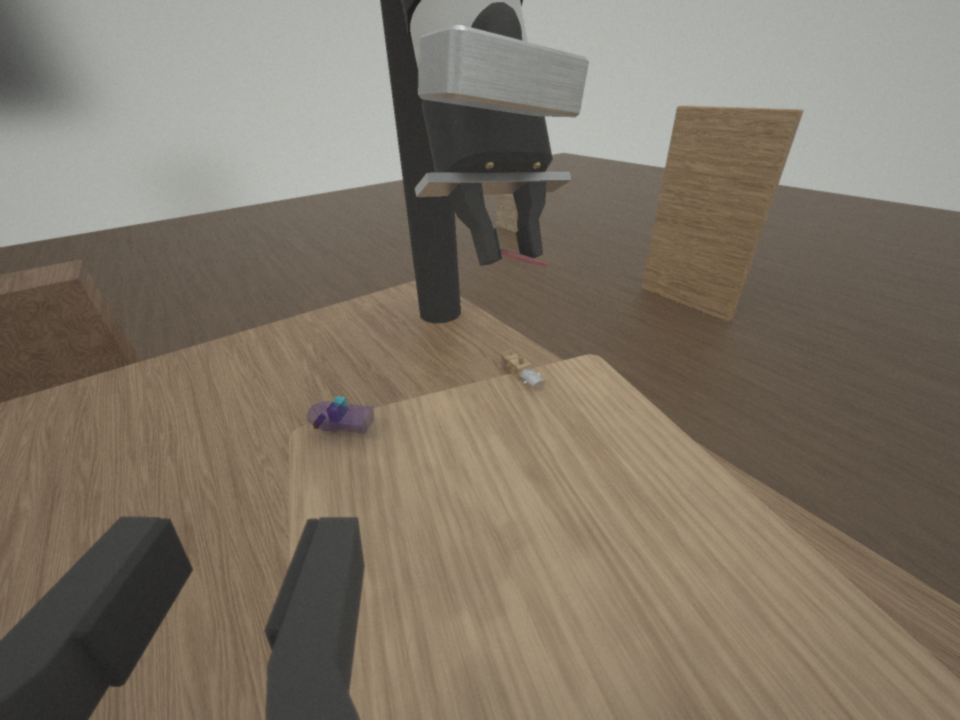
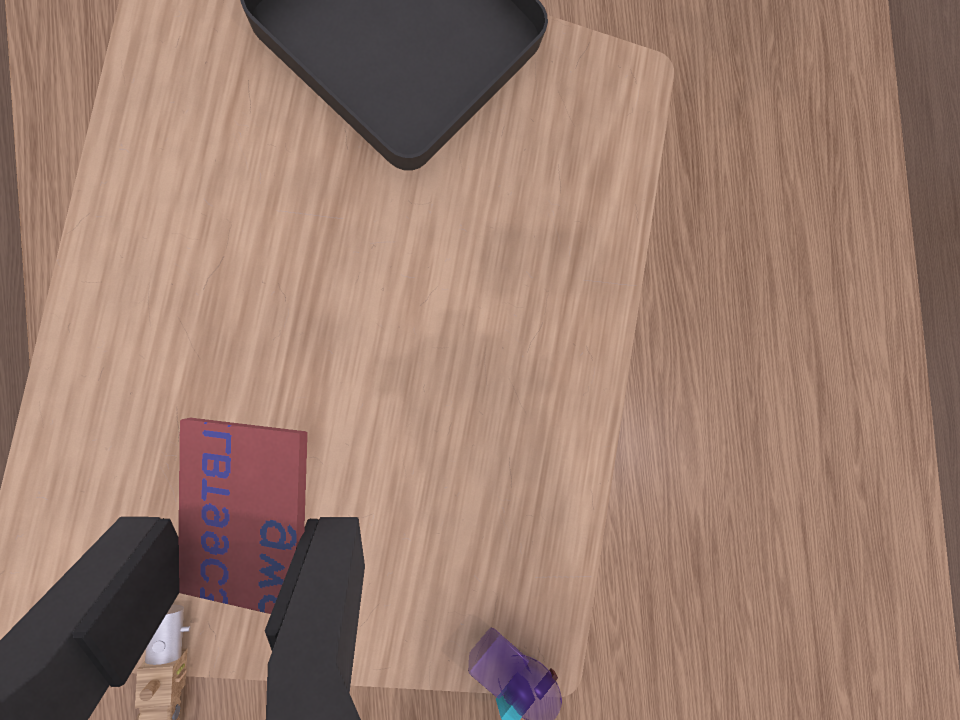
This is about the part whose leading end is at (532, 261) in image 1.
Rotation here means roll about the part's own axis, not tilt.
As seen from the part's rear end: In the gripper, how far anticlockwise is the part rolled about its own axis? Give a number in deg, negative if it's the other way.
15.9
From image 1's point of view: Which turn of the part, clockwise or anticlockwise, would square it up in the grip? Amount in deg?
15.9 degrees anticlockwise
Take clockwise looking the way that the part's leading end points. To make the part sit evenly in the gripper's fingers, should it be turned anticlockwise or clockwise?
clockwise
